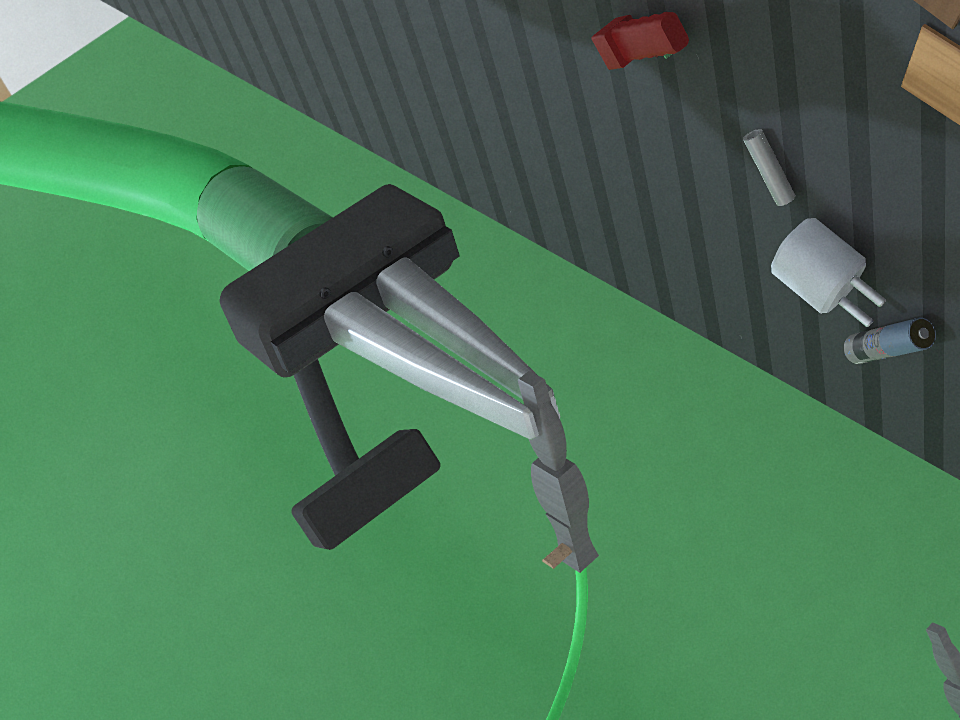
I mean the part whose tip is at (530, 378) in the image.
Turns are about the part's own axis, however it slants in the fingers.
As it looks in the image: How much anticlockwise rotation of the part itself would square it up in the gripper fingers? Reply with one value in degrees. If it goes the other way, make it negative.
-4
